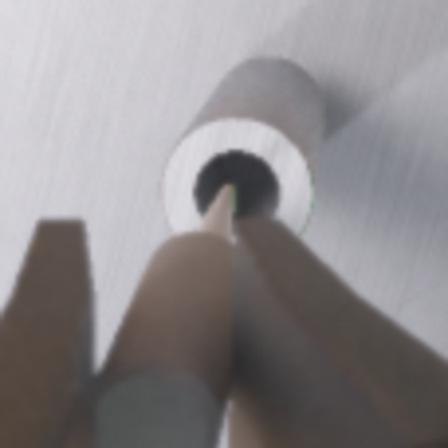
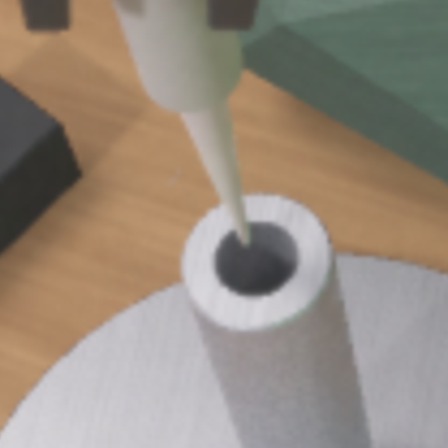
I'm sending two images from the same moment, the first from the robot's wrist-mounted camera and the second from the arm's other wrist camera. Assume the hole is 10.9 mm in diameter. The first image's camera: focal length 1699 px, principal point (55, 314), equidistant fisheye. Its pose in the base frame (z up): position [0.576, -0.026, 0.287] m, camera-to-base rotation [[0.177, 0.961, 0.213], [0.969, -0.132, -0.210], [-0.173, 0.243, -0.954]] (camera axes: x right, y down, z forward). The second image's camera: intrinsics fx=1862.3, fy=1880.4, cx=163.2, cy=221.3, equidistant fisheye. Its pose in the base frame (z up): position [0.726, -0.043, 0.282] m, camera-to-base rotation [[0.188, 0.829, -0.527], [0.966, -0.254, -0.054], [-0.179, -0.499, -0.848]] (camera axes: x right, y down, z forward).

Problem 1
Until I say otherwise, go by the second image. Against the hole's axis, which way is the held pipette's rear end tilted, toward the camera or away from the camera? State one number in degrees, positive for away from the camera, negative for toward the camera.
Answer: -3
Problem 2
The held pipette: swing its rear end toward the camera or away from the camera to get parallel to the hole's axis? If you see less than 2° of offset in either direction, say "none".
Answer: Away
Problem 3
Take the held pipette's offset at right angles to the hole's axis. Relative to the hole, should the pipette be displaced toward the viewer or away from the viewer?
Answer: Toward the viewer
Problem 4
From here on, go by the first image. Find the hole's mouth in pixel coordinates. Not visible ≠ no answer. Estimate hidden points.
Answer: (236, 193)
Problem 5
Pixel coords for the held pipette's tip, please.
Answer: (228, 190)
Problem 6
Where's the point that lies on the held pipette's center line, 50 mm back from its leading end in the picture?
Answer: (188, 312)
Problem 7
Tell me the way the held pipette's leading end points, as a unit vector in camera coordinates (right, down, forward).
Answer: [0.17, -0.30, 0.94]
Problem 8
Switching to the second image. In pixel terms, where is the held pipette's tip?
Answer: (245, 240)
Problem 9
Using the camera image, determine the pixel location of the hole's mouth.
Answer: (255, 258)
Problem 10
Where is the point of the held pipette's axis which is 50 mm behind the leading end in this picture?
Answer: (176, 18)
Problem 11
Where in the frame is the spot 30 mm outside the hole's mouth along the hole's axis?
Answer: (218, 127)
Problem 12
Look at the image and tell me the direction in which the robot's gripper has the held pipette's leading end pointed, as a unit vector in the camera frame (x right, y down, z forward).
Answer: [0.18, 0.45, 0.88]
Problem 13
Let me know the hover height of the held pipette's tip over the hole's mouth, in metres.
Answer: 0.0032 m
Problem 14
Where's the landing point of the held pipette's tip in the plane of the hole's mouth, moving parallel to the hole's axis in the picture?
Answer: (249, 253)
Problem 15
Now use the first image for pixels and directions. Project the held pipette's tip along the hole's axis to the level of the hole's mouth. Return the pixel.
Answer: (230, 185)
